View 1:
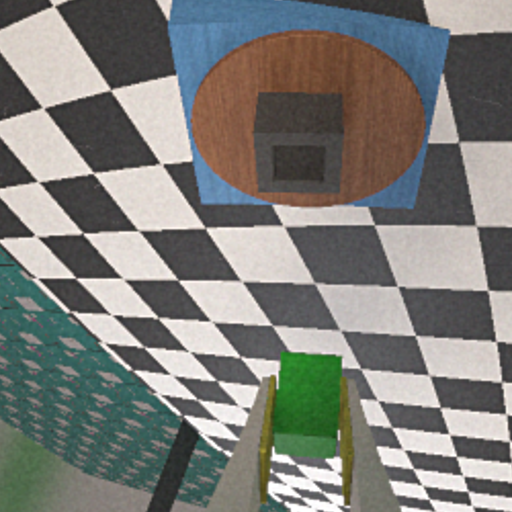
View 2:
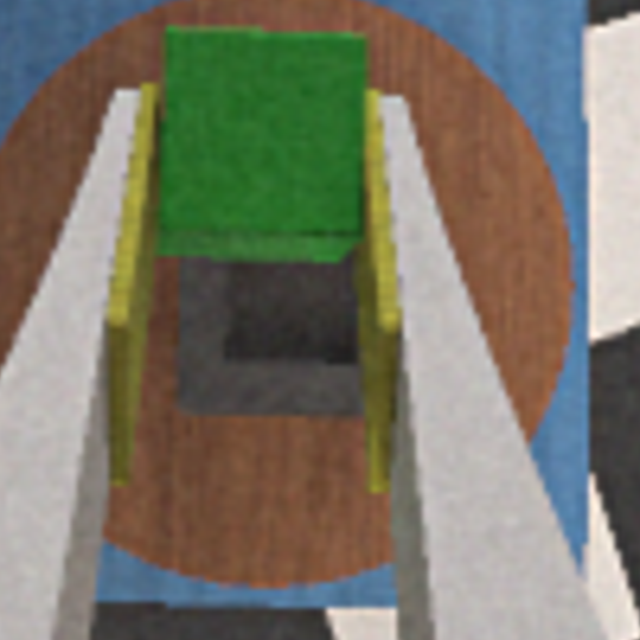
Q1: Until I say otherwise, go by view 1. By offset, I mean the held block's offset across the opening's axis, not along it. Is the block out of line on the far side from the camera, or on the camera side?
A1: On the far side from the camera, 3 mm.
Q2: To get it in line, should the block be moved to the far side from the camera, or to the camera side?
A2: To the camera side, 3 mm.
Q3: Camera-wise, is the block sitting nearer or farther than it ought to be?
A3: farther
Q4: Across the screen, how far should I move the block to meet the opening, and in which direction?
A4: 6 mm to the left
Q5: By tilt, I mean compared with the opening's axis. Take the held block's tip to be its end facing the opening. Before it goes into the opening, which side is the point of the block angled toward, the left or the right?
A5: It's angled toward the right.
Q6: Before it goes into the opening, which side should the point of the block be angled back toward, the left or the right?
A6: It should be angled back toward the left.
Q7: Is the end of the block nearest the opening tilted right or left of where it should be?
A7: right
